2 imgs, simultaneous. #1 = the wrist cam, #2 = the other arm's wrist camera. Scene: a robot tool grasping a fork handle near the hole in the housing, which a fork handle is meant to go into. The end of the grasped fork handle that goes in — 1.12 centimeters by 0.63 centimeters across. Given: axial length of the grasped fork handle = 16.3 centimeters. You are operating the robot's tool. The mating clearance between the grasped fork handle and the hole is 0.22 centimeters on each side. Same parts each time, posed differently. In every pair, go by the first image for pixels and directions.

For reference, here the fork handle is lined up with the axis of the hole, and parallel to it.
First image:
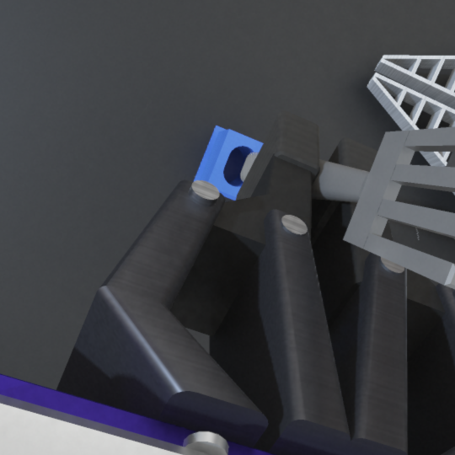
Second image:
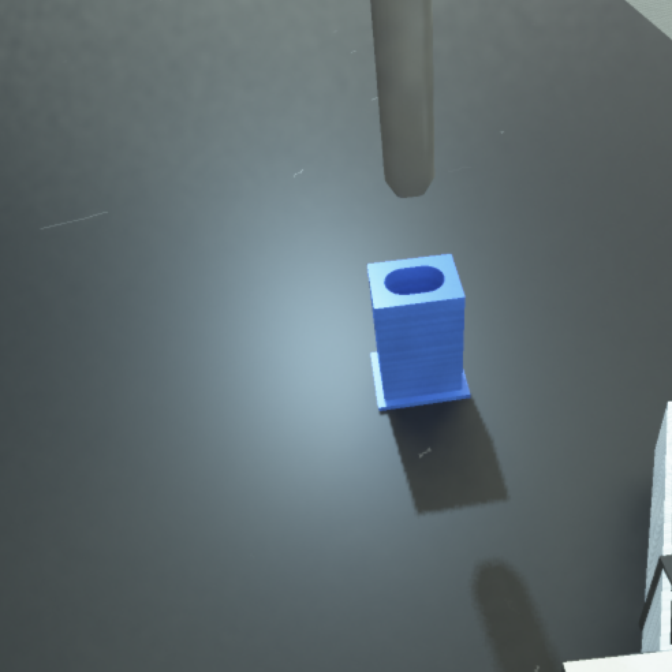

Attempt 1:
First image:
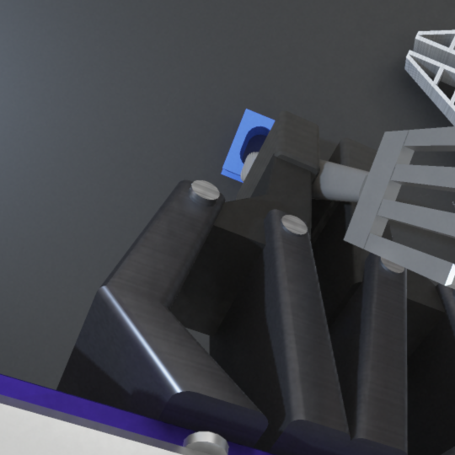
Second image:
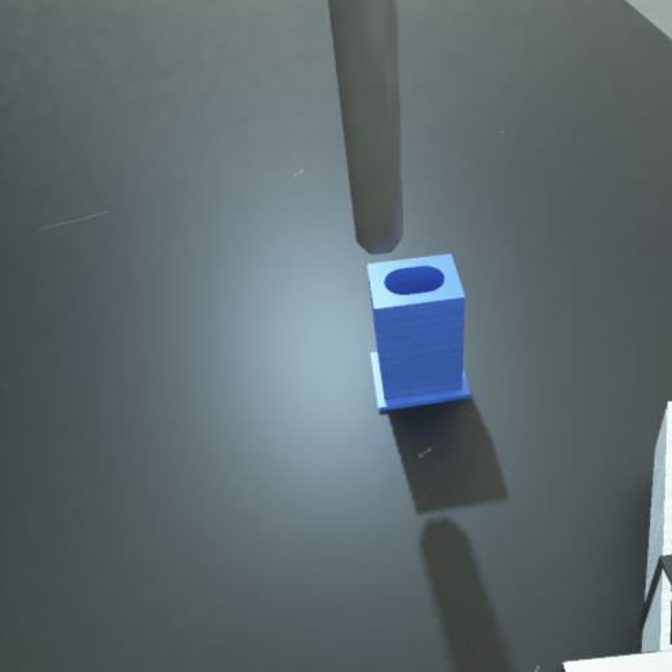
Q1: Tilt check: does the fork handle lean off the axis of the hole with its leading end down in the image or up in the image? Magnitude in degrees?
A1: Up, 3°

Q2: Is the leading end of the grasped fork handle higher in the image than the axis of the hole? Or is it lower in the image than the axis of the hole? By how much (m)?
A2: Lower, 0.0077 m

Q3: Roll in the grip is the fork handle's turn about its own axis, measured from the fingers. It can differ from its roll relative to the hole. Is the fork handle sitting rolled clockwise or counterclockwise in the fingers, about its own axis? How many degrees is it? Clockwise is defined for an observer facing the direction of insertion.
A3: Counterclockwise, 1°

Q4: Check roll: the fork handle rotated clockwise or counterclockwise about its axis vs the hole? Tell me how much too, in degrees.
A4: Counterclockwise, 1°
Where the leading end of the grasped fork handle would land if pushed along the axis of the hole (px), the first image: [251, 169]
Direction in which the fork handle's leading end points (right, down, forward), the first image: [-0.24, -0.08, 0.97]

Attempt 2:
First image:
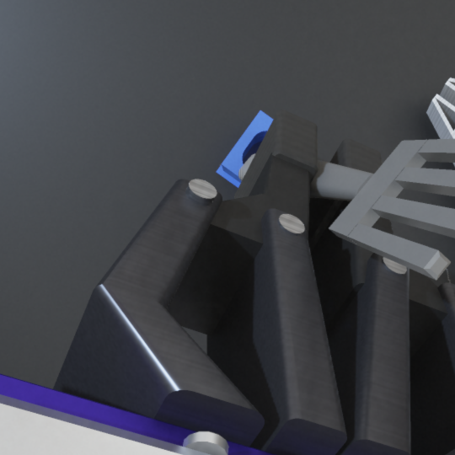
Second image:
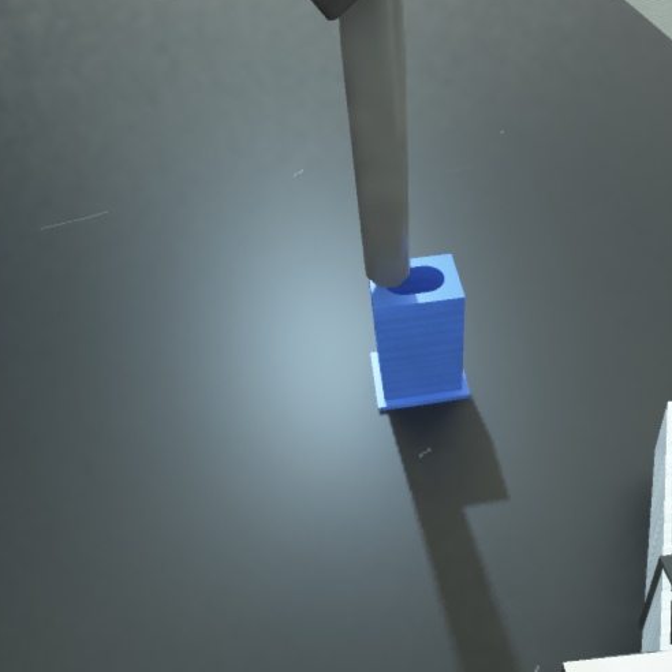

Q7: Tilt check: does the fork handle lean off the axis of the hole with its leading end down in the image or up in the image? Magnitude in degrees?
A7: Up, 5°

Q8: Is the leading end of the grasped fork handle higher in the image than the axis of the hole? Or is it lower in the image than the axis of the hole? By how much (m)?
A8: Lower, 0.0054 m

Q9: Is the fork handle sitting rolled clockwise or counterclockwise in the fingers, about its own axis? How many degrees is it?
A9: Clockwise, 19°

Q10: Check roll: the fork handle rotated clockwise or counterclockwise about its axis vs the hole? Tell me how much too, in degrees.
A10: Clockwise, 5°
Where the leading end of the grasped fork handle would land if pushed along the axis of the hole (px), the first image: [250, 168]
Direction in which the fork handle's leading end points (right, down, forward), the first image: [-0.24, -0.08, 0.97]

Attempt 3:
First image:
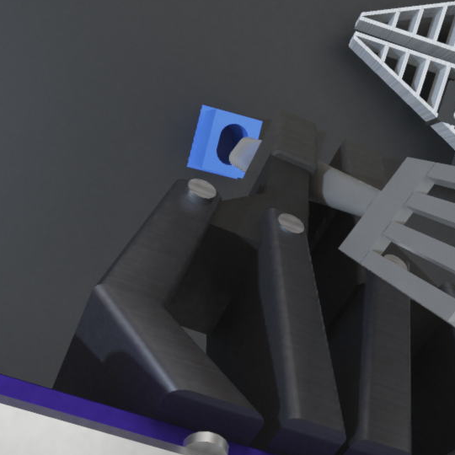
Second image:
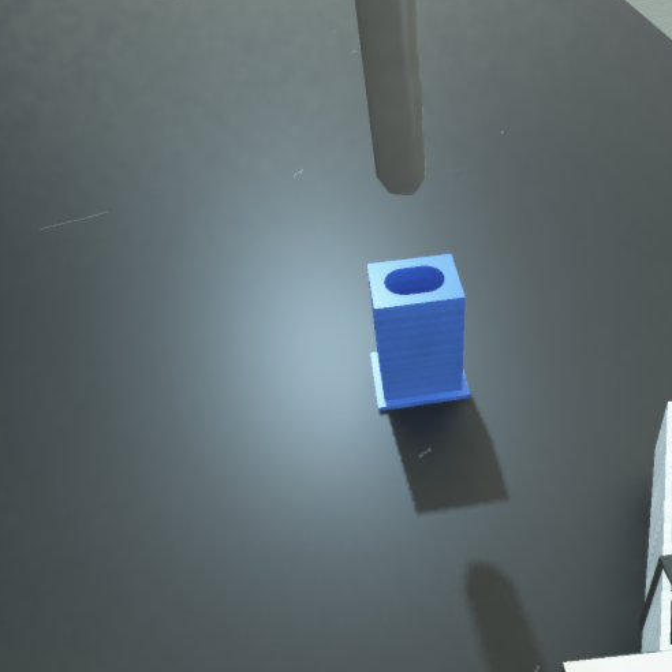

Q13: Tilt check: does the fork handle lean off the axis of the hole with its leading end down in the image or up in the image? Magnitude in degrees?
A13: Up, 2°

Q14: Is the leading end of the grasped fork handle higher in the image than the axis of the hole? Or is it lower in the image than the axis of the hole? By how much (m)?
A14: Lower, 0.0015 m

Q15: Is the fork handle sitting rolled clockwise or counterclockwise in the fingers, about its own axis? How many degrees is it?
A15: Clockwise, 16°

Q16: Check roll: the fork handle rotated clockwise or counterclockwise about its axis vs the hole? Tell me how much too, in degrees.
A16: Clockwise, 23°
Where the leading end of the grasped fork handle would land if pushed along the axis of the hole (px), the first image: [229, 148]
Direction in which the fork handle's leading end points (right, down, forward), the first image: [-0.28, -0.15, 0.95]

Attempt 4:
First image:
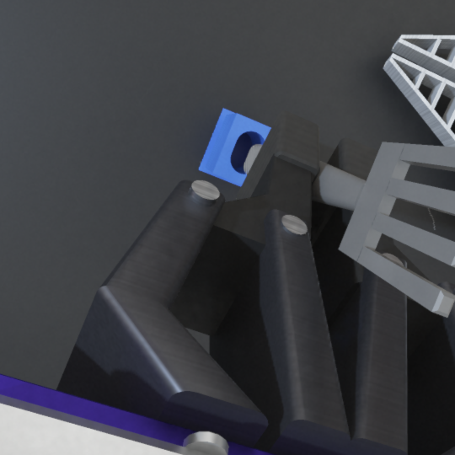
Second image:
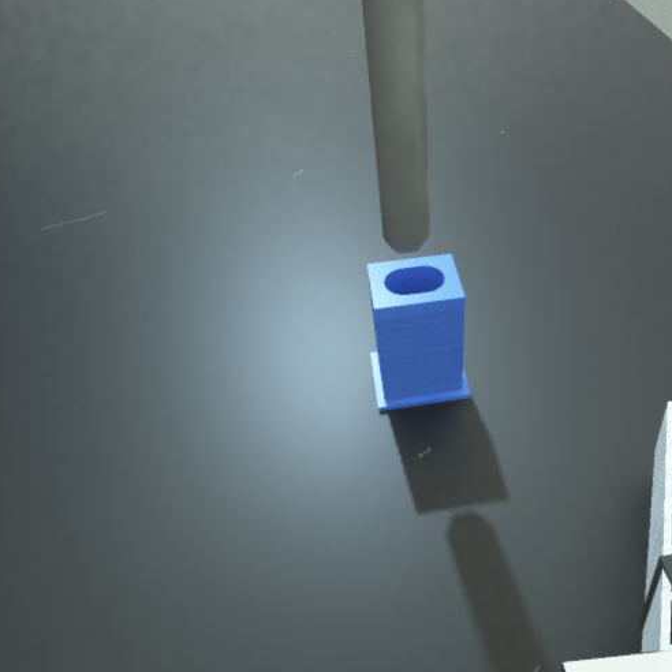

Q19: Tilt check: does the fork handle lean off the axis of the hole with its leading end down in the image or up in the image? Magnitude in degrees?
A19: 0°

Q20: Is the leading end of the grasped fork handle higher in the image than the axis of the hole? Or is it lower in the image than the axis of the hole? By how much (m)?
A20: Lower, 0.0019 m

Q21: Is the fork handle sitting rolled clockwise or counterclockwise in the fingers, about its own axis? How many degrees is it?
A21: 0°

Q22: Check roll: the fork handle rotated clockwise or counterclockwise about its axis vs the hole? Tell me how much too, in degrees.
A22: 0°
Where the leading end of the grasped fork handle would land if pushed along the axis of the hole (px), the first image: [249, 158]
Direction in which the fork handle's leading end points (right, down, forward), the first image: [-0.23, -0.12, 0.97]
